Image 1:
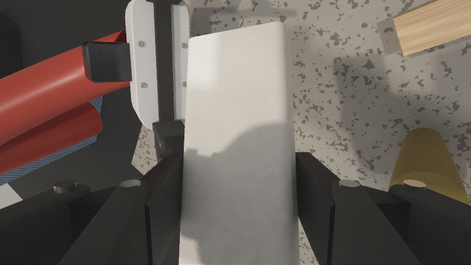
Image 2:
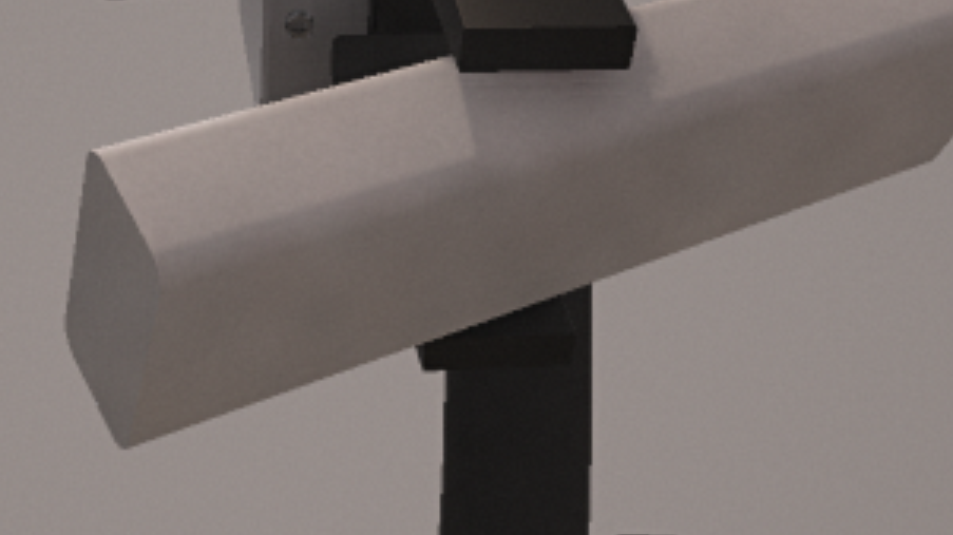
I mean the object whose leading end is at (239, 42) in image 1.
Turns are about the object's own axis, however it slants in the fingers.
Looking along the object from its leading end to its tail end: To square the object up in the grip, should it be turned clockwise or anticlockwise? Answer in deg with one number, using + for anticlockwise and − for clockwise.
18
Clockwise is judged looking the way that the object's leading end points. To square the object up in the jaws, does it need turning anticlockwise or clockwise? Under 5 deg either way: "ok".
Clockwise
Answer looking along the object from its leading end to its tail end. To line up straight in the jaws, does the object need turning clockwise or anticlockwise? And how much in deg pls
18 deg anticlockwise
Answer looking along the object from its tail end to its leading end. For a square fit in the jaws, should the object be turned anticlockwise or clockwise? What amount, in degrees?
18 deg clockwise
